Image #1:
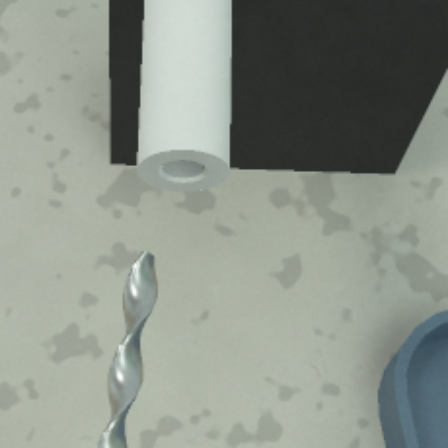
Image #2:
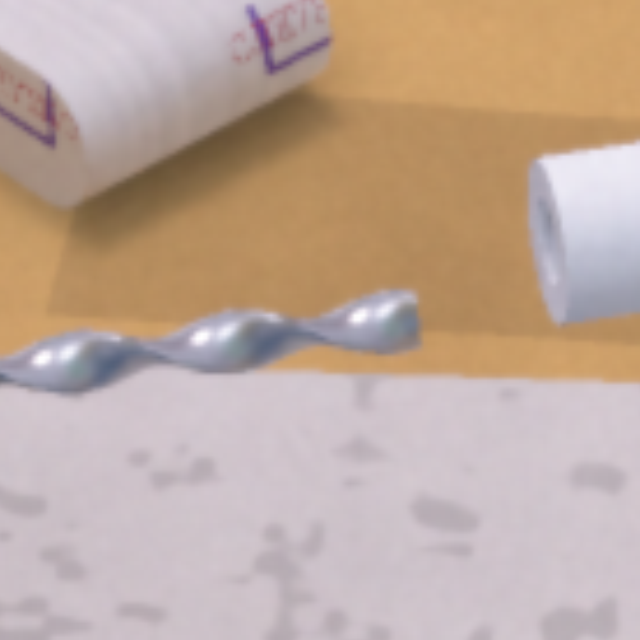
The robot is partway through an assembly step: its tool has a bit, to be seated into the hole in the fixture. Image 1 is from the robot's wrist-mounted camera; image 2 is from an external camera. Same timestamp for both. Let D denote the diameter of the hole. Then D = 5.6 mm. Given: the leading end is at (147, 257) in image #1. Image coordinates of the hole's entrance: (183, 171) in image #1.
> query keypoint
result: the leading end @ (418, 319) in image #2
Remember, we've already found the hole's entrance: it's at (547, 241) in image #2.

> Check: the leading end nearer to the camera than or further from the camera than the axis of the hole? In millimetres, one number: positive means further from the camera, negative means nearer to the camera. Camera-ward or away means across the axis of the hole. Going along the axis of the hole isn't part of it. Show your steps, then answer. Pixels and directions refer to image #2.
Image #2: leading end at (418, 319), hole at (547, 241)
Image #1: leading end at (147, 257), hole at (183, 171)
Let g be the gap along the axis, d the offset away from image #2's camera, and s the offset downward in image #2
s ≈ 4.1 mm
In image #2 it looks 10.3 mm out along the axis: 0.98 g + 0.19 d = 10.3
In image #1 it looks -4.5 mm across the axis (right is positive): -0.81 d + 0.58 s = -4.5
Solving: g = 8.9 mm, d = 8.5 mm
Final answer: 8.5

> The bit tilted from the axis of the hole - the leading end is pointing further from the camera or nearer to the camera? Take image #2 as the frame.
nearer
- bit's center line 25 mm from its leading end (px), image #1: (115, 435)
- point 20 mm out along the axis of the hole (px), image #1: (178, 314)
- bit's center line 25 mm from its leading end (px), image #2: (82, 361)
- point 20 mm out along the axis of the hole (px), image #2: (278, 282)
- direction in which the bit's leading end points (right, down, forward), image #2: [0.99, -0.13, 0.03]
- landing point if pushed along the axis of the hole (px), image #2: (533, 301)
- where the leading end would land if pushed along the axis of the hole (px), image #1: (149, 198)

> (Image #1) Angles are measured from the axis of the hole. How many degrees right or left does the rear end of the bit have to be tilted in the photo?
8° right.

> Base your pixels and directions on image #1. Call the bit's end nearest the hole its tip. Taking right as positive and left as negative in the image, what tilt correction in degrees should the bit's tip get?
-8°
